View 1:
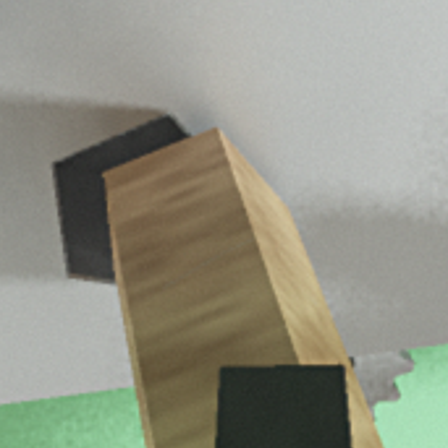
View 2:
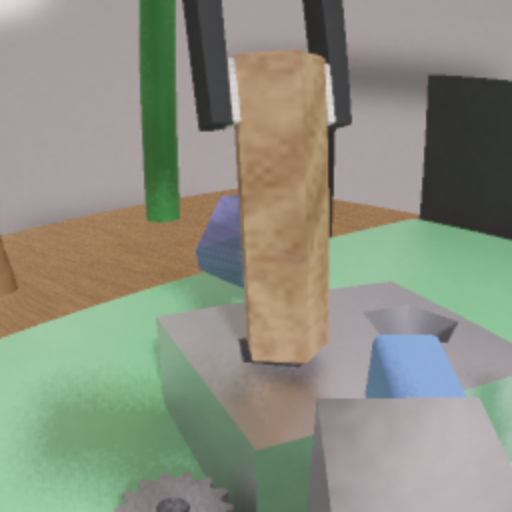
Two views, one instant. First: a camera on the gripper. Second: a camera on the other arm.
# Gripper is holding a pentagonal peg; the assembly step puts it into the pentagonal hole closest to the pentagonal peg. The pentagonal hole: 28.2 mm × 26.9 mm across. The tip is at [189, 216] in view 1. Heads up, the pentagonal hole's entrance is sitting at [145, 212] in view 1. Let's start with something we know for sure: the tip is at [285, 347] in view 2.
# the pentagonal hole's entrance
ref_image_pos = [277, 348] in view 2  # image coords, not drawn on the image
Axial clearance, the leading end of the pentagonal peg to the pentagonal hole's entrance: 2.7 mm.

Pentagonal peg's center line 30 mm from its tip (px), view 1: [221, 327]
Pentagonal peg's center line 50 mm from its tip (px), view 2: [280, 193]
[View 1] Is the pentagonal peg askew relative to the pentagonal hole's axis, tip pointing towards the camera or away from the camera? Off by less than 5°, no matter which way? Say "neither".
neither
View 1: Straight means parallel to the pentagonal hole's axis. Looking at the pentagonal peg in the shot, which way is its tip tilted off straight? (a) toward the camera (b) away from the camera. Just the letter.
a
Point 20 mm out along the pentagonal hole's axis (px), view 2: [277, 292]
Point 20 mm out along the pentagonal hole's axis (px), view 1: [165, 277]
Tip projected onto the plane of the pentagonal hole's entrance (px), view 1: [186, 207]
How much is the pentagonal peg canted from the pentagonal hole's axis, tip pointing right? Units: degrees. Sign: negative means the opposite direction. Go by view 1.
2.2
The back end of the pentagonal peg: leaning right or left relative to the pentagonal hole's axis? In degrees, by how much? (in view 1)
Left, 2.2°
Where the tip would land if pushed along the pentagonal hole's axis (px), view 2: [285, 355]
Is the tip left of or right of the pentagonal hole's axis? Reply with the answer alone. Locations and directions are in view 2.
Right
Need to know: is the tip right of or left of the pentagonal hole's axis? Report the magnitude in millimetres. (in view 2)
Right, 2.7 mm
